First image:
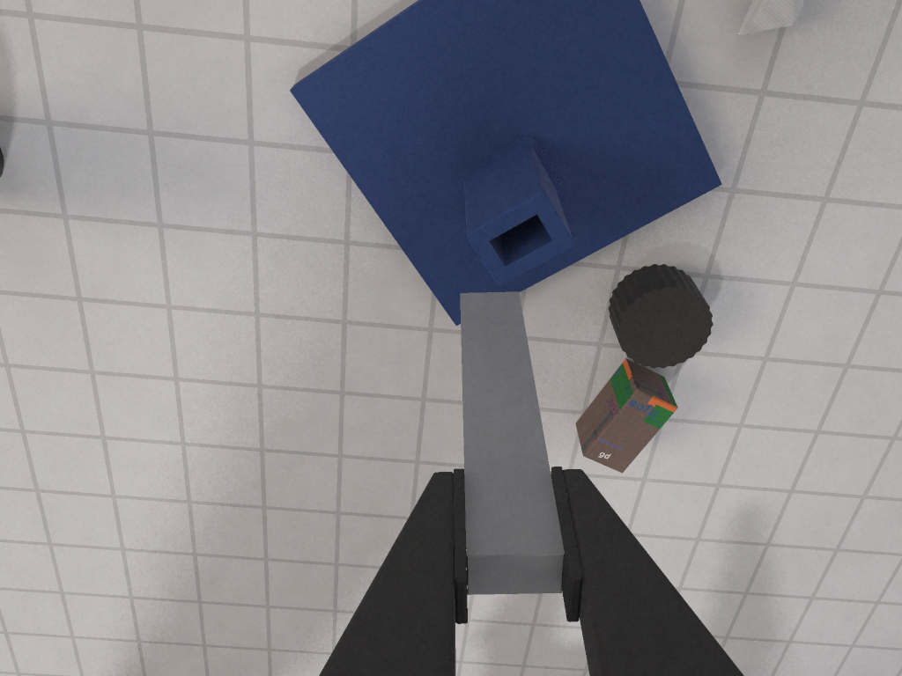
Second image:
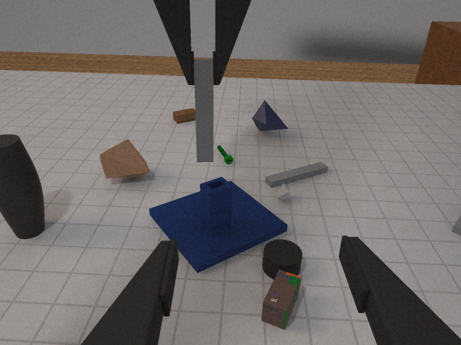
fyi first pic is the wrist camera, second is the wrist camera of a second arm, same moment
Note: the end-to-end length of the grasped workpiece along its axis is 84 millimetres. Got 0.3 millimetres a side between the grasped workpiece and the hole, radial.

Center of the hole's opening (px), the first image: (520, 240)
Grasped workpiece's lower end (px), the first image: (489, 307)
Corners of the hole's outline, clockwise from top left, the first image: (488, 241), (536, 214), (552, 240), (505, 266)
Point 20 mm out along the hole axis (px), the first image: (527, 273)
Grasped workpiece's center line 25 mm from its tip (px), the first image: (494, 362)
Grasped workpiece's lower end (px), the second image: (205, 160)
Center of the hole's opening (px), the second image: (216, 184)
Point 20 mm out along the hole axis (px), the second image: (216, 165)
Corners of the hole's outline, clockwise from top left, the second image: (206, 184), (220, 180), (225, 184), (211, 189)
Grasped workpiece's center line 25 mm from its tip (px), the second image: (204, 133)
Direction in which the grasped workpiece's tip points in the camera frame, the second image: [-0.02, 0.87, 0.50]
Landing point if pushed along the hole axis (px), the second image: (205, 187)
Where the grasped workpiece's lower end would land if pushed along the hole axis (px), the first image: (484, 258)
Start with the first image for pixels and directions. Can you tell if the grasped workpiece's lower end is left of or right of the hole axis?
Left
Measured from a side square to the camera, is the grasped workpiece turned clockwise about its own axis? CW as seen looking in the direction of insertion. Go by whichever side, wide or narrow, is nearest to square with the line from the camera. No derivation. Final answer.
Yes
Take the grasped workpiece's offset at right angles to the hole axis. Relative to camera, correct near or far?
Near
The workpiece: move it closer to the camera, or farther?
Closer
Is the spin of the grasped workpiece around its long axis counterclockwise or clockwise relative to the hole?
Clockwise
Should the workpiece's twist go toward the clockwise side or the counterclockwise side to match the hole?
counterclockwise
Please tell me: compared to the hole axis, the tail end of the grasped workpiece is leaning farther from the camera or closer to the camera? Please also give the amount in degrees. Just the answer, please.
0°
